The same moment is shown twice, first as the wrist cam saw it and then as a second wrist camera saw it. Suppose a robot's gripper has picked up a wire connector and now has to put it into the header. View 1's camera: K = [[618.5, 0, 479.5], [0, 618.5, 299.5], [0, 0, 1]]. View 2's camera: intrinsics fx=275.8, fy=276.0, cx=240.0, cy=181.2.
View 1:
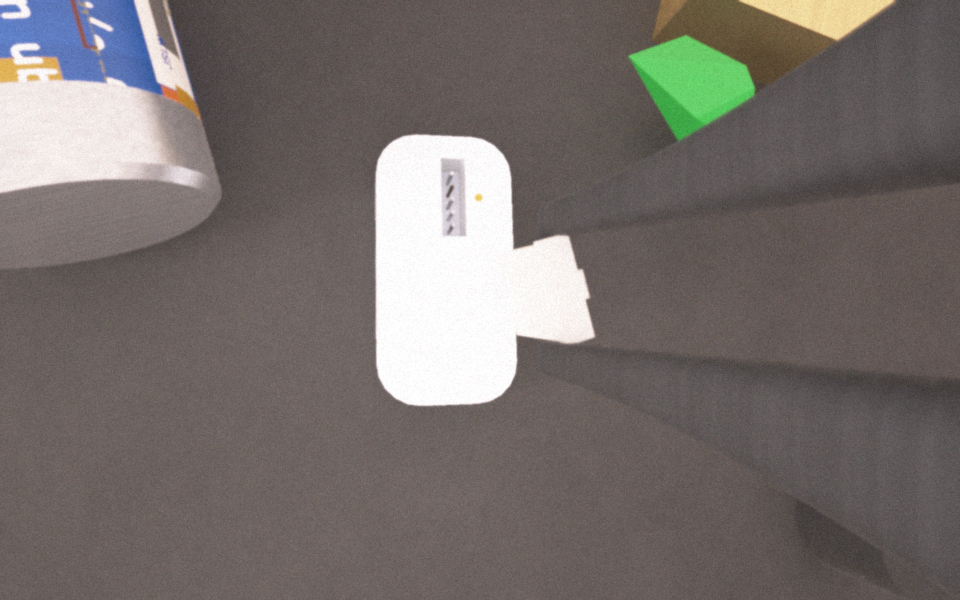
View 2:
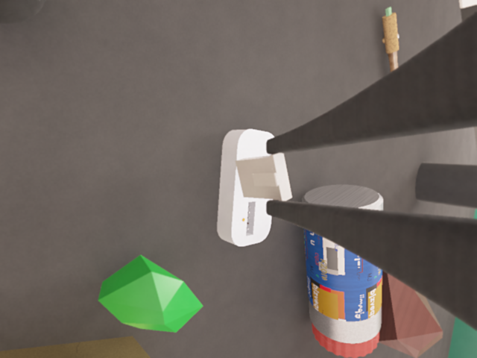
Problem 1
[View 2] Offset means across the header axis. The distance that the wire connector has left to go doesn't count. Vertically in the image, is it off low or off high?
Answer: High

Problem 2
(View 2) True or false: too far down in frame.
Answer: False

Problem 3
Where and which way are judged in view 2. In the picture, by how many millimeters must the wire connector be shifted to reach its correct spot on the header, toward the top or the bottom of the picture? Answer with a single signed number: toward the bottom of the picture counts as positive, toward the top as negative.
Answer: +19 mm

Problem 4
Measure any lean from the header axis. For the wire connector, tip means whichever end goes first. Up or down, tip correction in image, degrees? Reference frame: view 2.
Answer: Up 5°

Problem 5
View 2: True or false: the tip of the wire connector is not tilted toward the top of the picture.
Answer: True

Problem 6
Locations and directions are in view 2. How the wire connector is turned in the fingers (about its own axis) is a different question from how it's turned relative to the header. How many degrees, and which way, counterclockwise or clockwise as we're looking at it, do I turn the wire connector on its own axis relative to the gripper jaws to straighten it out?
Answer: 16 degrees clockwise

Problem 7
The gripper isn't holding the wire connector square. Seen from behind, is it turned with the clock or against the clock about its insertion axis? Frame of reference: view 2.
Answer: It's turned against the clock.

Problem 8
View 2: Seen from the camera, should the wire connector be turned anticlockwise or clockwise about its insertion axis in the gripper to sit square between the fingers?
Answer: Clockwise

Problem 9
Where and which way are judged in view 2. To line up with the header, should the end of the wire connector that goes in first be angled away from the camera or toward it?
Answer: toward

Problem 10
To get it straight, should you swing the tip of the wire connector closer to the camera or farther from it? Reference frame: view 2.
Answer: closer

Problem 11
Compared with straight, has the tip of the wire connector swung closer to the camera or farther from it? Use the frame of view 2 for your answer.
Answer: farther

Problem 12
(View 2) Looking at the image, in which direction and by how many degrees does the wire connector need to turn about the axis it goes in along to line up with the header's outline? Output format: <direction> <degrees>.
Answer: clockwise 16

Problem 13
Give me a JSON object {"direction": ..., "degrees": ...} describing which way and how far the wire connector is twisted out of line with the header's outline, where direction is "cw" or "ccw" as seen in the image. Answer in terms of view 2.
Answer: {"direction": "ccw", "degrees": 16}

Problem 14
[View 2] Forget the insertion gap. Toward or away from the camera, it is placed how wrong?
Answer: Too much toward the camera
